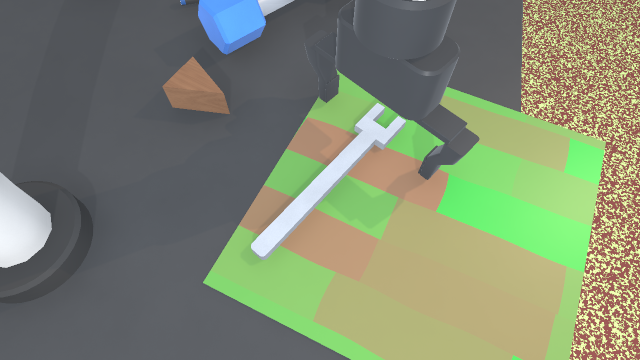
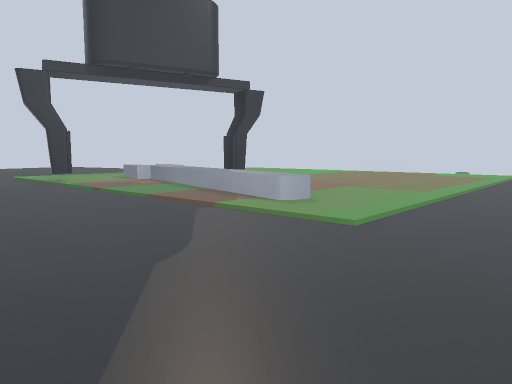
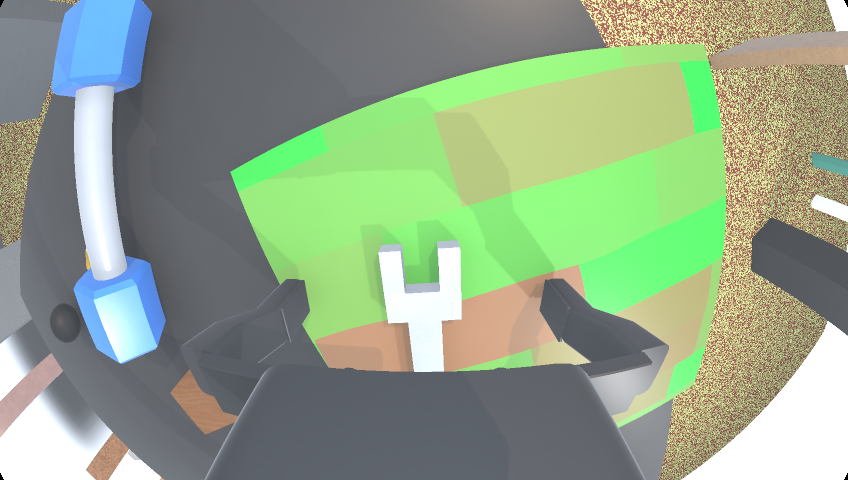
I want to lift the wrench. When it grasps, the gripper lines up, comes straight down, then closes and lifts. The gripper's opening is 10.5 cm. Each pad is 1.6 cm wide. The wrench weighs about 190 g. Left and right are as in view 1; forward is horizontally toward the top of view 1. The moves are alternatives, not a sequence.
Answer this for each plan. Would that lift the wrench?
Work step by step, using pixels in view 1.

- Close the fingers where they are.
Open fingertips: (332, 98) and (423, 167)
Their height above the table: 0.4 cm
Way in: clear.
The fingers overlap it by 0.4 cm from their tips.
Width at the pads: 3.1 cm
Once gripped, the pads press on it head-on.
Weight: about 190 g
Center of mass: (336, 171), 5.5 cm horizontally from the middle of where it's gripped
The pads can hold that.
Answer: Yes.

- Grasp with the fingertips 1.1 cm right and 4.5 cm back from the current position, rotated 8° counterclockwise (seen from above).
Open fingertips: (340, 144) and (449, 210)
Their height above the table: 0.4 cm
Way in: clear.
The fingers overlap it by 0.4 cm from their tips.
Width at the pads: 1.9 cm
Once gripped, the pads press on it head-on.
Weight: about 190 g
Center of mass: (336, 171), 2.5 cm horizontally from the middle of where it's gripped
The pads can hold that.
Answer: Yes.

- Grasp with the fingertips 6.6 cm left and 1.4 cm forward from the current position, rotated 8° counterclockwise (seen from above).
Open fingertips: (256, 91) and (349, 148)
Their height above the table: 0.4 cm
Way in: a finger hits the wrench at (345, 151).
Answer: No.

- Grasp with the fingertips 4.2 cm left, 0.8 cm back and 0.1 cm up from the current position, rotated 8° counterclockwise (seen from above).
Open fingertips: (280, 109) and (378, 168)
Their height above the table: 0.6 cm
Way in: clear.
The fingers overlap it by 0.3 cm from their tips.
Width at the pads: 1.6 cm
Once gripped, the pads press on it head-on.
Weight: about 190 g
Center of mass: (336, 171), 2.3 cm horizontally from the middle of where it's gripped
The pads can hold that.
Answer: Yes.

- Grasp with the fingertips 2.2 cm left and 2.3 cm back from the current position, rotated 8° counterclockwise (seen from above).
Open fingertips: (302, 123) and (404, 185)
Their height above the table: 0.4 cm
Way in: clear.
The fingers overlap it by 0.4 cm from their tips.
Width at the pads: 1.4 cm
Once gripped, the pads press on it head-on.
Weight: about 190 g
Center of mass: (336, 171), 2.3 cm horizontally from the middle of where it's gripped
The pads can hold that.
Answer: Yes.
